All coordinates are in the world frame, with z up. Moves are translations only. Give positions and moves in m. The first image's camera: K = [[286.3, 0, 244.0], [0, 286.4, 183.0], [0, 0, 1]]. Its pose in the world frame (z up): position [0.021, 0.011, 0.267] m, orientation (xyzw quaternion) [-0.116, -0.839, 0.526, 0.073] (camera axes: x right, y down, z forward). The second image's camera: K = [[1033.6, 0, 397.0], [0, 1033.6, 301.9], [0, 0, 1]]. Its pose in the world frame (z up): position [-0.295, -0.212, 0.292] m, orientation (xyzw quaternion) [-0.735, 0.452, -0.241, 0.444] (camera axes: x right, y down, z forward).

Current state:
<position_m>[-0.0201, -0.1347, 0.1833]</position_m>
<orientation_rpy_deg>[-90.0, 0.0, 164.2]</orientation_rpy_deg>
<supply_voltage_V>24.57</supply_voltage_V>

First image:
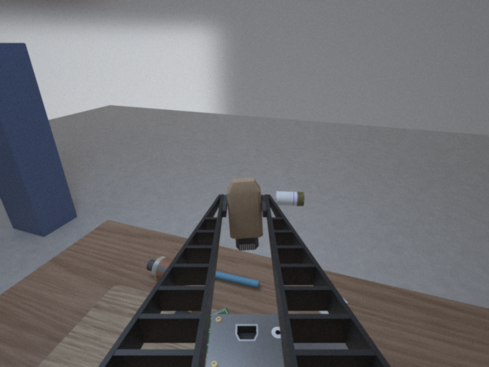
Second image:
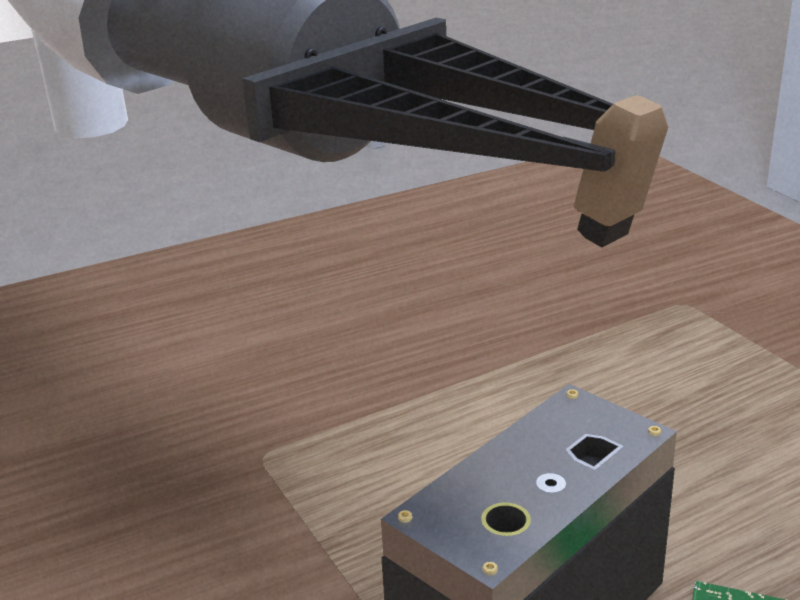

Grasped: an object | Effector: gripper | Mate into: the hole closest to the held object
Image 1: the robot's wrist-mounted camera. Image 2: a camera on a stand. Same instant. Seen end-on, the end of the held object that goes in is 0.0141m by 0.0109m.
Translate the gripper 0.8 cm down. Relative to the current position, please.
[0.0000, 0.0000, -0.0080]

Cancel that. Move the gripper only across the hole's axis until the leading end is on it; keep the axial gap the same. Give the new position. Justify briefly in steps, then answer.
Now at [-0.0201, -0.1347, 0.1833]
Move by [-0.0002, -0.0014, 0.0000]
x: -0.0201 - 0.0002 = -0.0203
y: -0.1347 - 0.0014 = -0.1361
z: 0.1833 + 0.0000 = 0.1833
Final answer: [-0.0203, -0.1361, 0.1833]
